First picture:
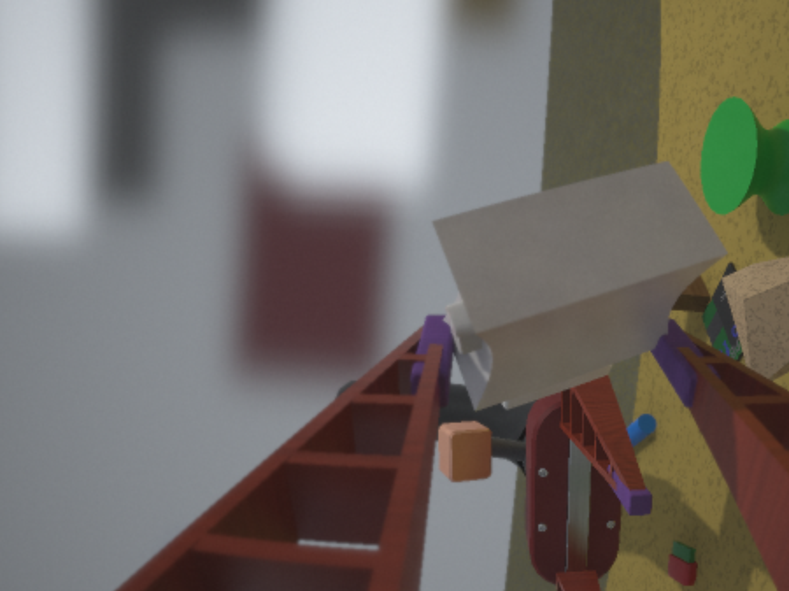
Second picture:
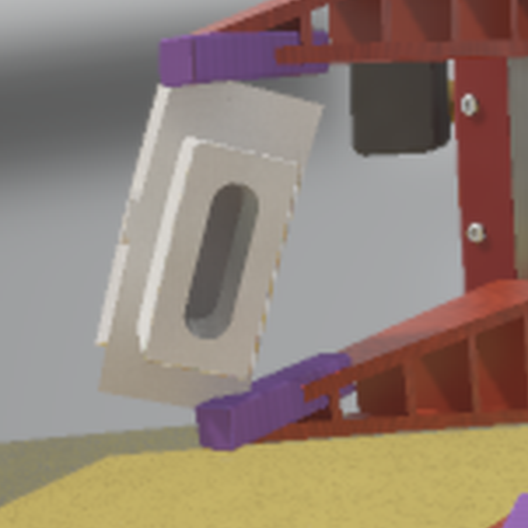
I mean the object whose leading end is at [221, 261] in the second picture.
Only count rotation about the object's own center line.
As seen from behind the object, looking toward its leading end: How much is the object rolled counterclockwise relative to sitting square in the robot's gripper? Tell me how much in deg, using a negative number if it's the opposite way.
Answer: 20
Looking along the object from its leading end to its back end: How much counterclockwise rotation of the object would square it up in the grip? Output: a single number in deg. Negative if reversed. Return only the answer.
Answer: 20
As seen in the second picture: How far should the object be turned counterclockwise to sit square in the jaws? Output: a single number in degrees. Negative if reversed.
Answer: 20
